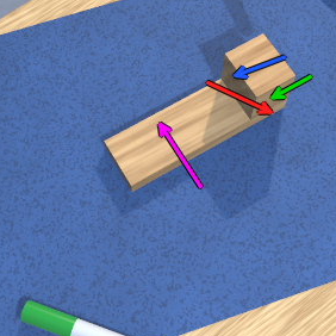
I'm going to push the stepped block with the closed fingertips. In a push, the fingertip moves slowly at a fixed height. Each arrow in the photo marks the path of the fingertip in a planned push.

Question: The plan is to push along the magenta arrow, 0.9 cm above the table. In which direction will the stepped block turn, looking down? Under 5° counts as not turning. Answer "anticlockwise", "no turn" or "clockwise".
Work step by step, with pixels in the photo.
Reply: The push goes from [200, 186] to [160, 124].
In the photo, it goes mostly up.
The center of mass is at [220, 105]. Projected to the push's height, it's at [219, 110].
The push's line passes left of the center of mass.
Pushing up, left of the center of mass, turns it clockwise.
Answer: clockwise
